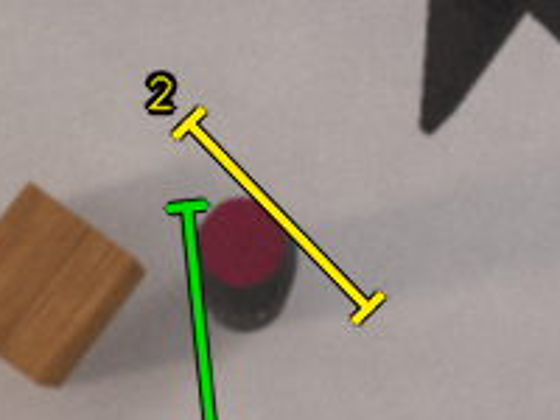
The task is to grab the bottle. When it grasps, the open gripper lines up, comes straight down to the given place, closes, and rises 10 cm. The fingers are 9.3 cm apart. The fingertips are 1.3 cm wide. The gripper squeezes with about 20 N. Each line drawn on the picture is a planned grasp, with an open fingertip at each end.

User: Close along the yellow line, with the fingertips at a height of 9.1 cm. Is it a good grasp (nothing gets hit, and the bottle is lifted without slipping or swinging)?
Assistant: No.
